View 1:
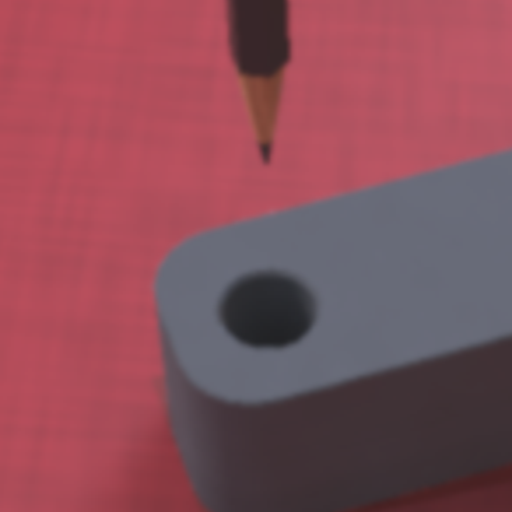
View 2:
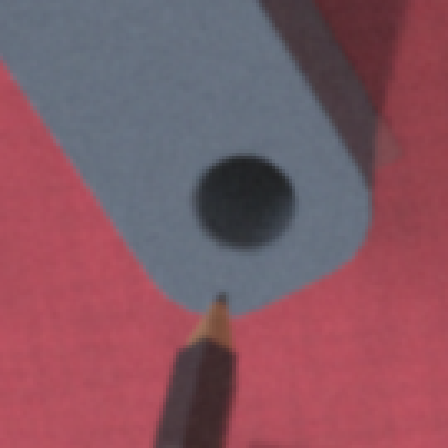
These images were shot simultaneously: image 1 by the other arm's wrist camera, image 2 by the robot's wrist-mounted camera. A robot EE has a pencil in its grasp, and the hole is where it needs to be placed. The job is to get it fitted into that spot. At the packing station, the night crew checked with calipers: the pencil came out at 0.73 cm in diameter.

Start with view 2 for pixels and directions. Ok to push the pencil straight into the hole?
Yes. It's lined up and straight, so guide it straight in.
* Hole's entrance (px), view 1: (269, 309)
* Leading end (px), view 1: (266, 162)
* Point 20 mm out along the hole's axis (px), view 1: (262, 205)
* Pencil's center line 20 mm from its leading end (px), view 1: (259, 39)
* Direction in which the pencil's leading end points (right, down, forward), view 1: [0.09, 0.61, 0.79]
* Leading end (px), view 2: (222, 294)
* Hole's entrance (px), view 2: (246, 203)
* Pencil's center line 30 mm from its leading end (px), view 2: (193, 429)
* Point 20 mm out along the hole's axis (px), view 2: (231, 271)
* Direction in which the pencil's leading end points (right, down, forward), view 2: [0.02, -0.50, 0.86]
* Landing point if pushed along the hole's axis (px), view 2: (243, 198)
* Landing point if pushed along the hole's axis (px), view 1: (274, 307)
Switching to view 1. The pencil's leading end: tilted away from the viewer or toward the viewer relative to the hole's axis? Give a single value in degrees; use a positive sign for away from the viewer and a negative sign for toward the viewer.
0
